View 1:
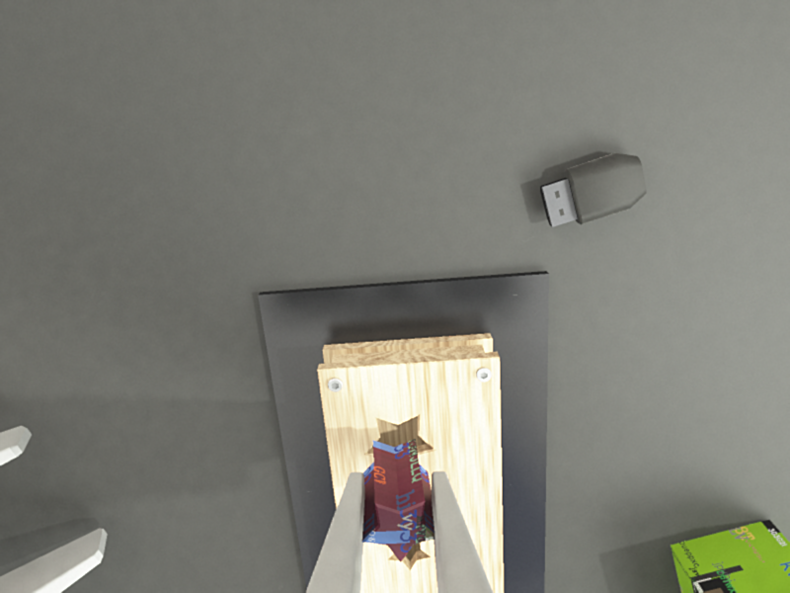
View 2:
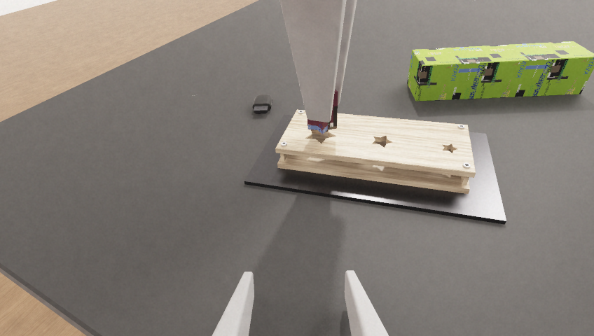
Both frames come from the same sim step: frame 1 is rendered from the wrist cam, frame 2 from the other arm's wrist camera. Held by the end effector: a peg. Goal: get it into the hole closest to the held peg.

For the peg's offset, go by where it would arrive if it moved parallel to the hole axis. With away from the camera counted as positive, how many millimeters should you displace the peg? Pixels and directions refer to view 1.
-2.3 mm
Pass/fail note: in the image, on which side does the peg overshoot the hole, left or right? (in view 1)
Left
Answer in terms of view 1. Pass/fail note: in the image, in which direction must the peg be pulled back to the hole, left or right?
Right
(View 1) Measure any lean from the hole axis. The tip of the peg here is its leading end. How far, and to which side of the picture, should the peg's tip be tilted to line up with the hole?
3° to the right
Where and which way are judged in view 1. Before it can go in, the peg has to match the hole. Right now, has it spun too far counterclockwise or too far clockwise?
clockwise
